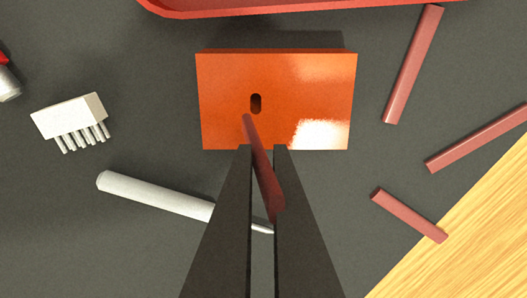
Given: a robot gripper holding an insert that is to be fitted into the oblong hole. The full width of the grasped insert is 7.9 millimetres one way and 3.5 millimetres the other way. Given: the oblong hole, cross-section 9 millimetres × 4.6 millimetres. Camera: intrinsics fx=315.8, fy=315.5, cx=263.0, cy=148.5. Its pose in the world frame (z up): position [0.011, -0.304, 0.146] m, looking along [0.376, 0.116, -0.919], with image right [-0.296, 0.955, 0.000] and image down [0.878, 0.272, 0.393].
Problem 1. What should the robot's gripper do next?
Swing the insert's rear end 10 degrees left, pivoting on its leading end. Move the insert 2.6 mm right and 2.9 mm closer to the camera. Then slide it straight in.
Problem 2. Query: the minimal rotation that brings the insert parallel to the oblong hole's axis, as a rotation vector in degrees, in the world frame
[10, 0, 0]
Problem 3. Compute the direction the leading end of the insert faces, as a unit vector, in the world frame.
[0.01, -0.18, -0.98]
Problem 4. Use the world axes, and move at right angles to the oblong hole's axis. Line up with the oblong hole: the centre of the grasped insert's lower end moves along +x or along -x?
-x
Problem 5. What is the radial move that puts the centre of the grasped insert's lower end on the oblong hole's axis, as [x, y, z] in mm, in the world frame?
[-3.3, 2.1, 0.0]
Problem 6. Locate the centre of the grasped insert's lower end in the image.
(246, 123)
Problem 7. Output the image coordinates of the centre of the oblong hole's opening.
(255, 103)
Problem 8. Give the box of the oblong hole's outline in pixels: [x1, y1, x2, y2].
[250, 93, 261, 114]
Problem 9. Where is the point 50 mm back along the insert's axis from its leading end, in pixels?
(274, 204)
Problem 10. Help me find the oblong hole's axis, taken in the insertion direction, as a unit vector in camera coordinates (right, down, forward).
[0.00, -0.39, 0.92]
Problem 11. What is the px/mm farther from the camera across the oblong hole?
2.4
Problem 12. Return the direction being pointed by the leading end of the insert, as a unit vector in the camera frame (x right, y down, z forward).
[-0.17, -0.43, 0.89]
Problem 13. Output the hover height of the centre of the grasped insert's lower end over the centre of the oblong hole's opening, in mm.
17.5 mm
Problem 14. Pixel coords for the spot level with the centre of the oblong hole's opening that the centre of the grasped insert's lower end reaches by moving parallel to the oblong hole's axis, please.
(248, 109)
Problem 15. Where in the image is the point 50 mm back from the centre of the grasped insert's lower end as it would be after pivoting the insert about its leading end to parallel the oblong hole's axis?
(235, 197)
